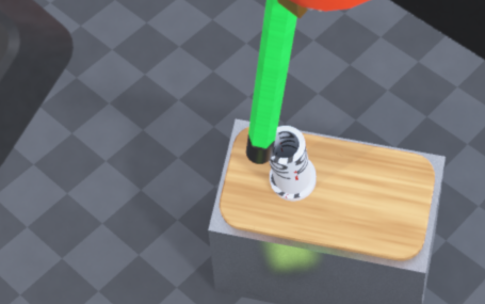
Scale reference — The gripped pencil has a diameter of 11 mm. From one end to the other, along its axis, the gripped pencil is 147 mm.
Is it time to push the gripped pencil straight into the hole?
No. Swing the gripped pencil's back end 11.3° left and 5.5° towards the camera, pivoting on its leading end. Move the gripped pencil 11 mm right and 2 mm away from the camera. Then guide it straight in.
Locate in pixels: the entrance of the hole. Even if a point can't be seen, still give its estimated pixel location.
(284,144)
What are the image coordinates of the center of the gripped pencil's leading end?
(259,153)
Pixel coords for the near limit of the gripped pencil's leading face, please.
(261,162)
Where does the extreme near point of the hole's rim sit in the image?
(288,157)
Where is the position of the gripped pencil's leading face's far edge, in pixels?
(256,143)
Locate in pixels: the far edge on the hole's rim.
(281,131)
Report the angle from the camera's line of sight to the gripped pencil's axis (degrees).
27.1°
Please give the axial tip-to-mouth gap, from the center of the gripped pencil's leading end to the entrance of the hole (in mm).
3 mm
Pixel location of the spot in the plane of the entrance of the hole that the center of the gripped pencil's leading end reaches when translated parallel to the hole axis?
(259,155)
